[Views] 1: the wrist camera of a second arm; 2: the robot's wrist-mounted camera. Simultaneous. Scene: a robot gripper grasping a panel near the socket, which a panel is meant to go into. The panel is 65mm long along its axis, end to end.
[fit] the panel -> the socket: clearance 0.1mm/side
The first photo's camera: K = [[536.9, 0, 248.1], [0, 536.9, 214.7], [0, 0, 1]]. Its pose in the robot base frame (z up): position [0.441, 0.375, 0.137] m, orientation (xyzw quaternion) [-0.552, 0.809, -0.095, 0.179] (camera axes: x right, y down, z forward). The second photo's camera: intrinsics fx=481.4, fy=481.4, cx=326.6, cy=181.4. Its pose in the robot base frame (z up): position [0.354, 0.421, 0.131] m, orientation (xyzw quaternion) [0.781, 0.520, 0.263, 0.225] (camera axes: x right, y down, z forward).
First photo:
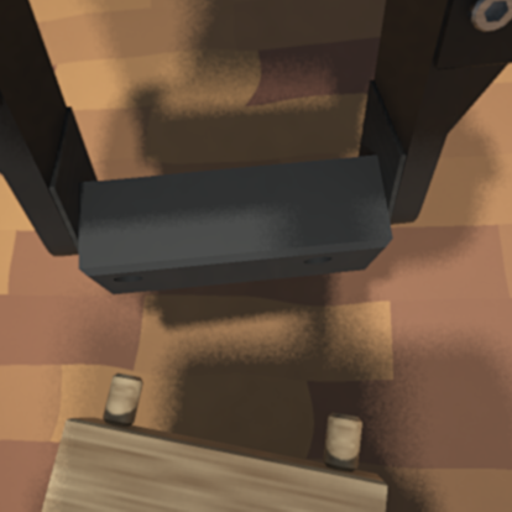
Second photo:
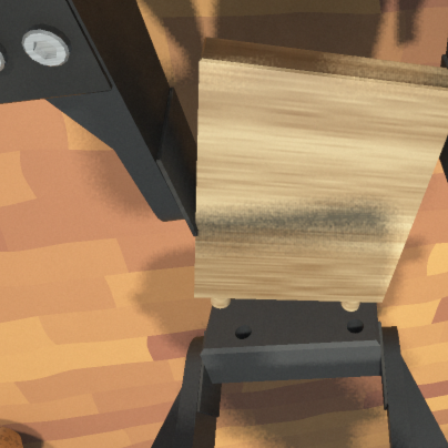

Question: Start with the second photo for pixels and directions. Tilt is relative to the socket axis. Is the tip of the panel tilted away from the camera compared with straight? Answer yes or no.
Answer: yes
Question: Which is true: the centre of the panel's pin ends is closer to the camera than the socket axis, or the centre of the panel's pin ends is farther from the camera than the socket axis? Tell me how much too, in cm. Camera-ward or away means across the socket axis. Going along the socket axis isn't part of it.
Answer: 0.71 cm closer
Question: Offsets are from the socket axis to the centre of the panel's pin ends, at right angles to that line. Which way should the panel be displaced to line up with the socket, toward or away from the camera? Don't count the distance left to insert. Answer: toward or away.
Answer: away
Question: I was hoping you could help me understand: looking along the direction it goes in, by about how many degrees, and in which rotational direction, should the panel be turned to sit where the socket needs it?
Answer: 7° clockwise
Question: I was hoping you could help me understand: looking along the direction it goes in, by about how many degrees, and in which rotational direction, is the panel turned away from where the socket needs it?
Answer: 7° counterclockwise
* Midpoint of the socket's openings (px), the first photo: (223, 269)
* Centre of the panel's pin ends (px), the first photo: (233, 394)
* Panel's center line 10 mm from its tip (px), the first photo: (220, 468)
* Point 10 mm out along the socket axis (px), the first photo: (228, 328)
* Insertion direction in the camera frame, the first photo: [-0.10, -0.94, 0.31]
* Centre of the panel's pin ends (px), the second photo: (286, 303)
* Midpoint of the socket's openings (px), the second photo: (298, 329)
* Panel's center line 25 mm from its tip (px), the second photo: (301, 232)
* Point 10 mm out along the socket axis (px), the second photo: (294, 306)
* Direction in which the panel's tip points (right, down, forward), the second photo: [-0.18, 0.78, 0.60]
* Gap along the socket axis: 2.03 cm
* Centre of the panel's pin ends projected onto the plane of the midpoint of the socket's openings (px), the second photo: (297, 351)
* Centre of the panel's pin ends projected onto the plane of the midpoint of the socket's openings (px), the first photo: (222, 259)
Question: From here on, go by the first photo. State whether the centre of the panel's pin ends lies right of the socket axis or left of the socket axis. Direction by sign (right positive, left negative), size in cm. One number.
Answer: -0.01
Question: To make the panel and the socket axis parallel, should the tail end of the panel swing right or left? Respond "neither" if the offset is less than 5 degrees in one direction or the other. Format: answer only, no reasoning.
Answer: Right
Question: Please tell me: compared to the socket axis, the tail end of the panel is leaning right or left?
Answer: Left
